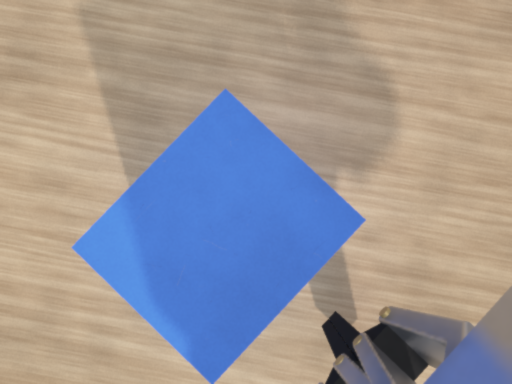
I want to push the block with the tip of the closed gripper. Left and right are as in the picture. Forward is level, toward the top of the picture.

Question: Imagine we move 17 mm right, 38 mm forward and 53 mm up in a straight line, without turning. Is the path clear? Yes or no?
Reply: Yes
